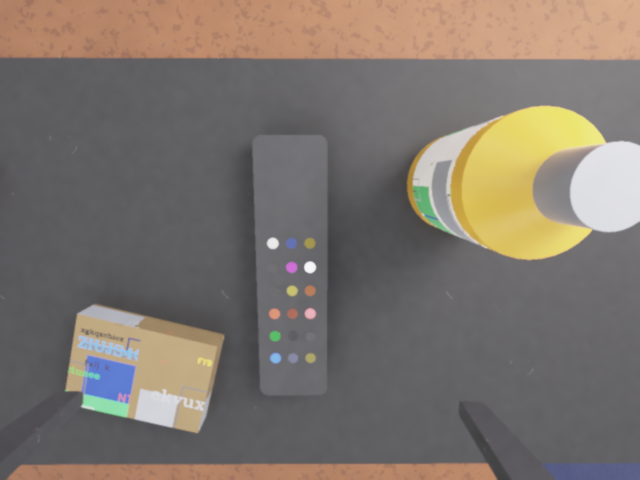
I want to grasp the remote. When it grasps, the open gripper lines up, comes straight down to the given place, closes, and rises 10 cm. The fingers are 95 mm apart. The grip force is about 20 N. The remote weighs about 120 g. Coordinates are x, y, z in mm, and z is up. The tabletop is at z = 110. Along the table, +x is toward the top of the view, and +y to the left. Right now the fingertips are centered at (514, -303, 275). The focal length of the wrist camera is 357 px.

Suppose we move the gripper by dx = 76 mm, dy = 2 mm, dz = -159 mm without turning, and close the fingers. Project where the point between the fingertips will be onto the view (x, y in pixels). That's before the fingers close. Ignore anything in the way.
(296, 148)

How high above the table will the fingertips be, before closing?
5 mm

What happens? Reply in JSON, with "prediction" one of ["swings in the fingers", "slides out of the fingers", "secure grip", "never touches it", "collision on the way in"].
{"prediction": "secure grip"}
